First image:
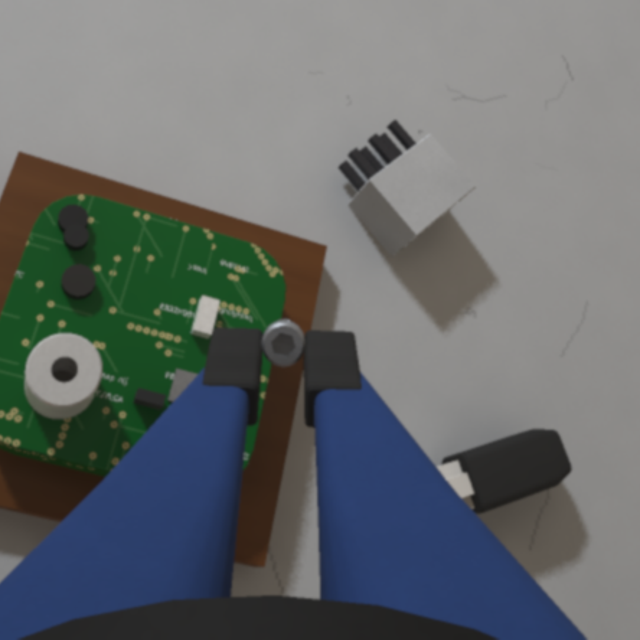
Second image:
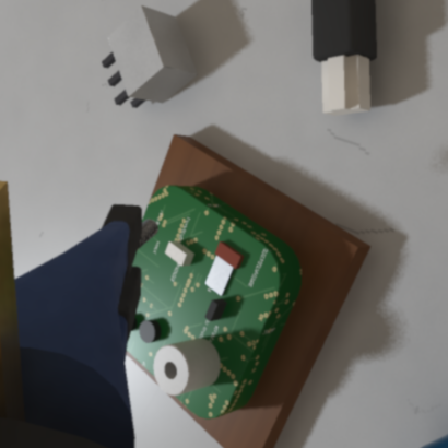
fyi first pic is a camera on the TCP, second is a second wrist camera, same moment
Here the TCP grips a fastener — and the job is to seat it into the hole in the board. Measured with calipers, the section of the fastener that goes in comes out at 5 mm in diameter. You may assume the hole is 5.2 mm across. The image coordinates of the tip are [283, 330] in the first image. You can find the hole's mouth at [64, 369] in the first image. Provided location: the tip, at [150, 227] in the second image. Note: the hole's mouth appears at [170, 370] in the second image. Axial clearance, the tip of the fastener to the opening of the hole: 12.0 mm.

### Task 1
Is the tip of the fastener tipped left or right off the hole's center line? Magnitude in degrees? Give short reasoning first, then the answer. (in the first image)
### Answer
Tip at [283, 330]
20 mm back along its center line: [283, 342]
If it were straight, that would be at [313, 302]
The difference has a component of 27.2 px left
At about 5.31 px/mm, that's 27.2 / 5.31 = 5.1 mm
Its rear end leans asin(5.1 / 20) = 15° that way, so its tip points right
=> right, 15°
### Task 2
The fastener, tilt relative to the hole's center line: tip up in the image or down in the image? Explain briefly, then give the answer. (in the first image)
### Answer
Tip at [283, 330]
20 mm back along its center line: [283, 342]
If it were straight, that would be at [313, 302]
The difference has a component of 39.1 px down in the image
At about 5.36 px/mm, that's 39.1 / 5.36 = 7.3 mm
Its rear end leans asin(7.3 / 20) = 21° that way, so its tip points up in the image
=> up
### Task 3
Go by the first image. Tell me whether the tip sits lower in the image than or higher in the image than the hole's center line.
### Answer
higher
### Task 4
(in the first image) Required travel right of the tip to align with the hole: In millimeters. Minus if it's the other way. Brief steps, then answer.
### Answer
Tip at [283, 330], hole at [64, 369]
Gap along the axis ≈ 12.0 mm
Pushed straight in, it lands at [268, 345]
Its miss has a component of 201.7 px right
Scale that way ≈ 4.84 px/mm
Offset = 201.7 / 4.84 = 41.7 mm
=> -41.7
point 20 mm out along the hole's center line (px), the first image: [70, 345]
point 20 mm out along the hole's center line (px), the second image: [119, 384]
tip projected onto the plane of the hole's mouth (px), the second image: [180, 226]
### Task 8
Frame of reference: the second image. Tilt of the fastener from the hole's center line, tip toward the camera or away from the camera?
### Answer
away
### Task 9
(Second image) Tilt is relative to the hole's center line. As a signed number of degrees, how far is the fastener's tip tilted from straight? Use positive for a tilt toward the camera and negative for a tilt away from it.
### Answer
-13°
